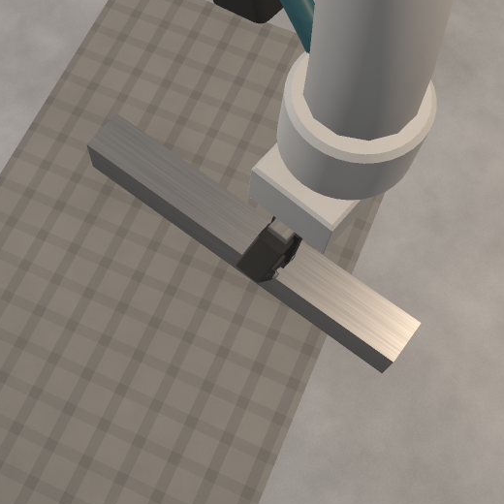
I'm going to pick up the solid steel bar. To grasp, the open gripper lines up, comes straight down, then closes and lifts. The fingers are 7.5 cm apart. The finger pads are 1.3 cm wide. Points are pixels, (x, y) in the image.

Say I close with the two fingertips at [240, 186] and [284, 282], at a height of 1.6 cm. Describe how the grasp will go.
A finger hits the solid steel bar on the way in.
